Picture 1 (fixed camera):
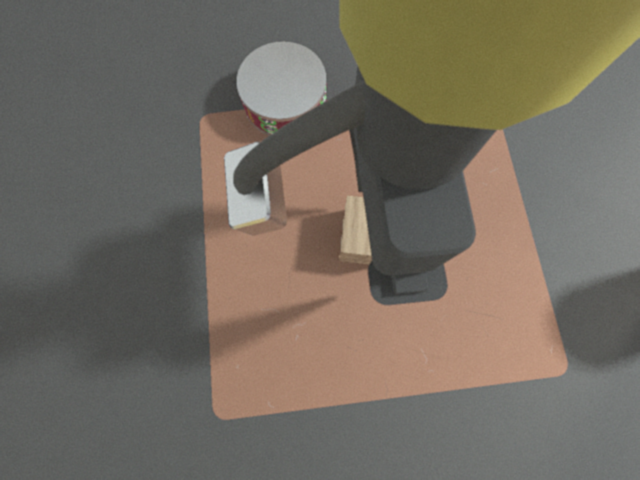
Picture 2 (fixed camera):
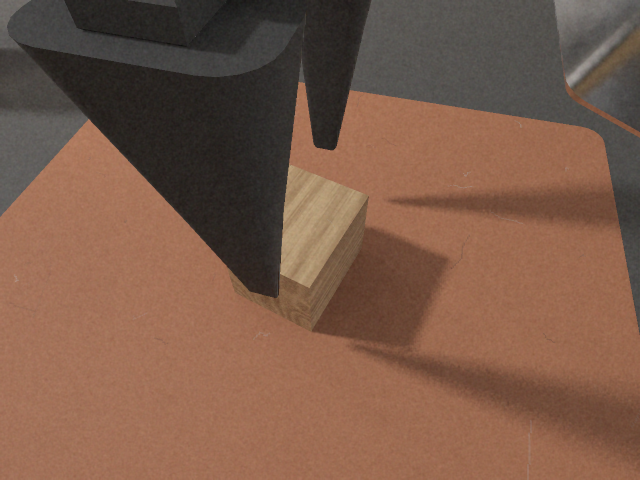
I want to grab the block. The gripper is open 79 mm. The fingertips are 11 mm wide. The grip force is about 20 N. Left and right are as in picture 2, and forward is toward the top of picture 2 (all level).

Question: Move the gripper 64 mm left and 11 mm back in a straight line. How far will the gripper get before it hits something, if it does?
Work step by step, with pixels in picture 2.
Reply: Path of the gripper's tip: [298, 211] to [139, 232]
Height above the table: 33 mm to 33 mm
Nothing is in the way.
Answer: All the way
